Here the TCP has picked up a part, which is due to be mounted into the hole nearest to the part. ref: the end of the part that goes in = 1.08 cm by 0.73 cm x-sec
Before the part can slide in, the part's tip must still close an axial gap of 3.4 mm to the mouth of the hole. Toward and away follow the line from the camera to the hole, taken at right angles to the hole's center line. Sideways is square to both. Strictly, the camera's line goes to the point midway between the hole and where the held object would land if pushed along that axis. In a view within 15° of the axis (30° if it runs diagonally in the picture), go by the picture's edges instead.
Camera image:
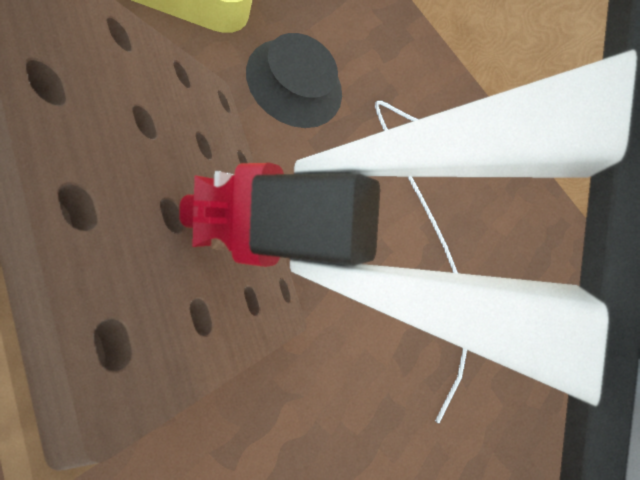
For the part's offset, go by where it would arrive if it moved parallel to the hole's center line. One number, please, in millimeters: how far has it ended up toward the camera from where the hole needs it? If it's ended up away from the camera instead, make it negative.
-3.3 mm

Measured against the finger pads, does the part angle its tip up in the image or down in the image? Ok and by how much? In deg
0.0°

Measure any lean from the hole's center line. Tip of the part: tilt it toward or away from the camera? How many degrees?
Toward, 16.3°

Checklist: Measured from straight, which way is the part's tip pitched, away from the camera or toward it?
The tip is pitched 16.3° away from the camera.

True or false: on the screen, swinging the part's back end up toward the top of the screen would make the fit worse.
False

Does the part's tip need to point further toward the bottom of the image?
Yes

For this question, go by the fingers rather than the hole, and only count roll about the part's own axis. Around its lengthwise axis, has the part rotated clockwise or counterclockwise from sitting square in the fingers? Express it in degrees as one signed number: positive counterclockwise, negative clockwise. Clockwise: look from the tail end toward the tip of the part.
0.0
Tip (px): (188, 211)
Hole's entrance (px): (173, 215)
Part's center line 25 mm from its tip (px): (249, 214)
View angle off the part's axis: 42.3°
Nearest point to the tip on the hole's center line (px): (181, 211)
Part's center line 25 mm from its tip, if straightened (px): (250, 180)
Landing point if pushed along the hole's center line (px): (180, 214)
